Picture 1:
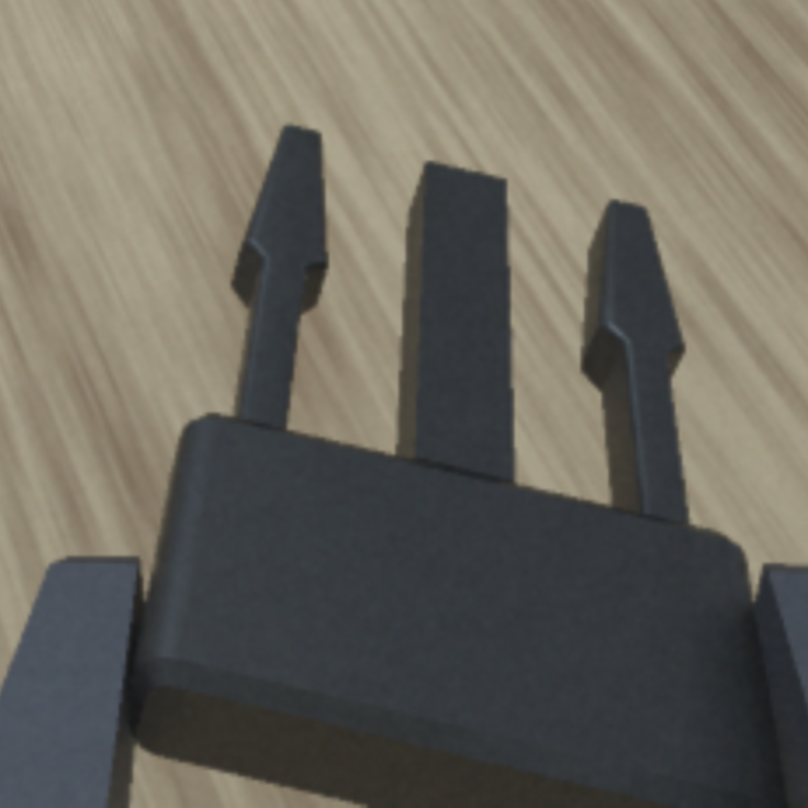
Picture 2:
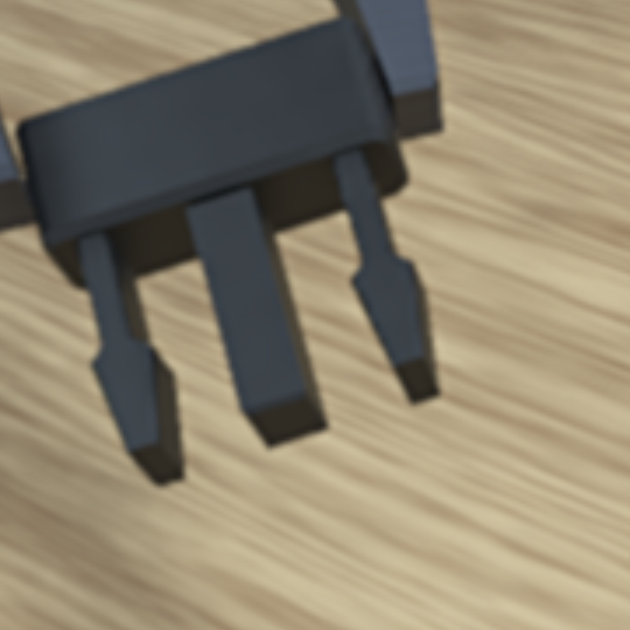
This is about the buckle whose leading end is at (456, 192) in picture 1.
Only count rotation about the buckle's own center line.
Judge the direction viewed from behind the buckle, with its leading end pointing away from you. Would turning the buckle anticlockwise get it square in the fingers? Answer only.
yes

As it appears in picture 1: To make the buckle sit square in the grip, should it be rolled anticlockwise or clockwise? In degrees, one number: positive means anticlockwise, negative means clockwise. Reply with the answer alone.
12

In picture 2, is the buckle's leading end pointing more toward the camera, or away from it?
toward

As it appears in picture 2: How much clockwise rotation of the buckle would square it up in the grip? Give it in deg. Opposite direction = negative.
12
